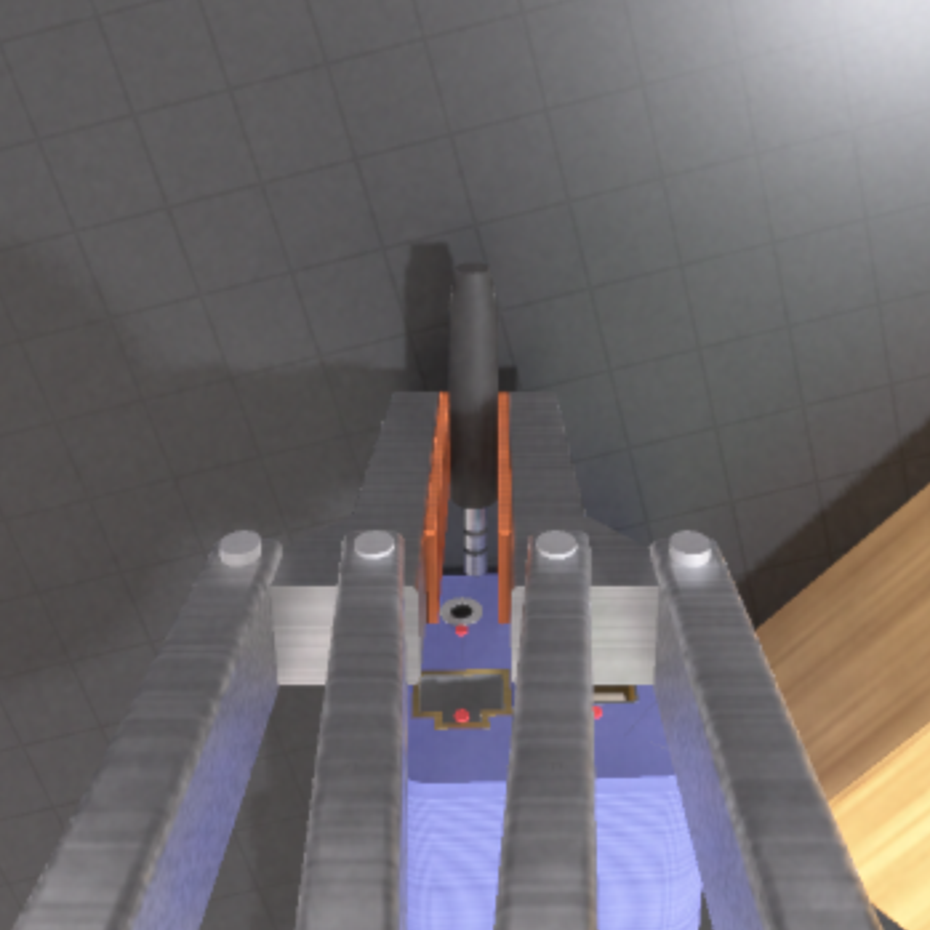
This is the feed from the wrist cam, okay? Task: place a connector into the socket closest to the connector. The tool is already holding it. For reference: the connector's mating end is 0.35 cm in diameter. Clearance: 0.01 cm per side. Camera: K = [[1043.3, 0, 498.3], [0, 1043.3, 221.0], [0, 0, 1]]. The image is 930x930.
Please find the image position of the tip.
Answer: (475, 572)
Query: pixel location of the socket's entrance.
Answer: (461, 611)
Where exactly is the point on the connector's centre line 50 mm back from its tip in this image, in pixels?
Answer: (472, 279)
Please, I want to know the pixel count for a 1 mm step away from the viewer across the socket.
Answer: 4.1
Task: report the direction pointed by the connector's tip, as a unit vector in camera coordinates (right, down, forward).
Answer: [0.00, 0.95, 0.30]
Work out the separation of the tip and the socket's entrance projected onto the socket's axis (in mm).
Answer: 7.4 mm
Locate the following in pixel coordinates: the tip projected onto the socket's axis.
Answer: (460, 572)
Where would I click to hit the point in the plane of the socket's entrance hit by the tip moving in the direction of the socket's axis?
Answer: (475, 610)
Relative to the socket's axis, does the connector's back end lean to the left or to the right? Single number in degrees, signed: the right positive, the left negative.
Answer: 0
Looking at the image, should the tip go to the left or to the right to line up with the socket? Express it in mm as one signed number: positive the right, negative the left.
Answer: -2.3
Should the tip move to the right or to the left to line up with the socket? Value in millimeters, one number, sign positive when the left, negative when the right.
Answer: 2.3
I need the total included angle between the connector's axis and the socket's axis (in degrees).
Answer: 0 degrees
